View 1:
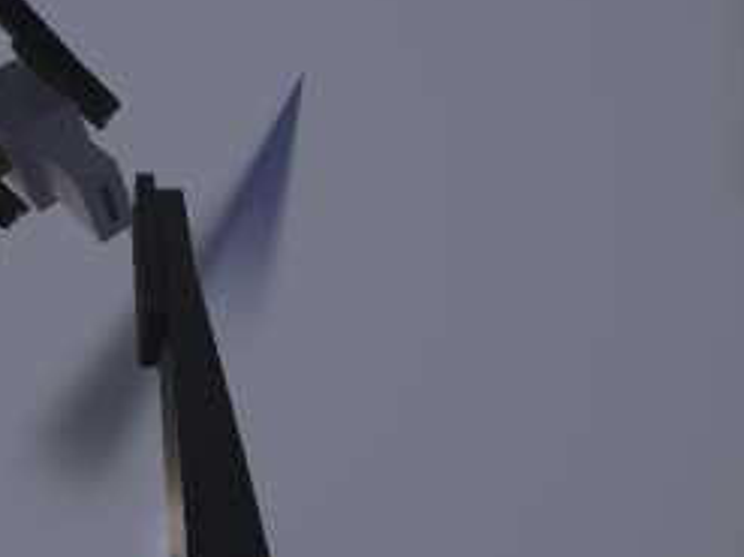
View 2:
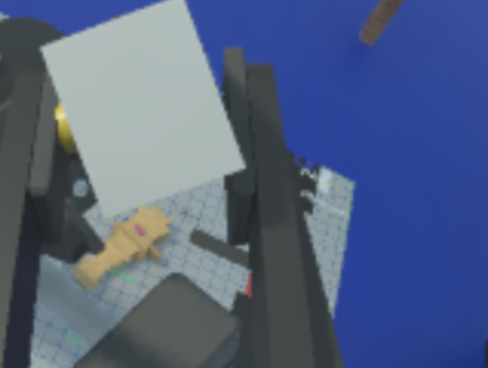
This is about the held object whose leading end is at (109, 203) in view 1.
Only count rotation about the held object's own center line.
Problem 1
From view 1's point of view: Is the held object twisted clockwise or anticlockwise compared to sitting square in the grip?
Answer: clockwise

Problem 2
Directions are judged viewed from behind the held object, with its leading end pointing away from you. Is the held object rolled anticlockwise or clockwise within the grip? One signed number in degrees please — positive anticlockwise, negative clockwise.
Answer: +20

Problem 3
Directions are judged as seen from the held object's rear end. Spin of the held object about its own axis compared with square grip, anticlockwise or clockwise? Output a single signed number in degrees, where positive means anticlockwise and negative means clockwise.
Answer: +20
